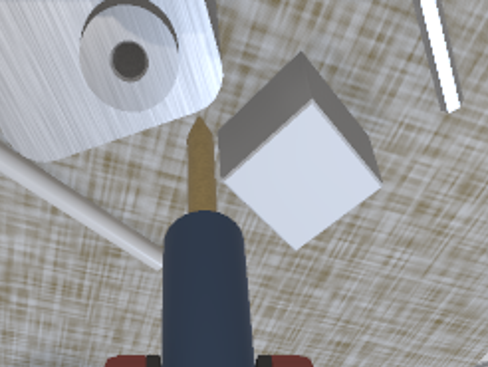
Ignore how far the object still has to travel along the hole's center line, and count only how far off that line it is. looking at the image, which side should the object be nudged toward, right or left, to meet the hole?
left
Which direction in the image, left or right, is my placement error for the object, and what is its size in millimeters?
Right, 14.3 mm
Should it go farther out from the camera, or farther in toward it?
Farther in toward the camera, 3.8 mm.
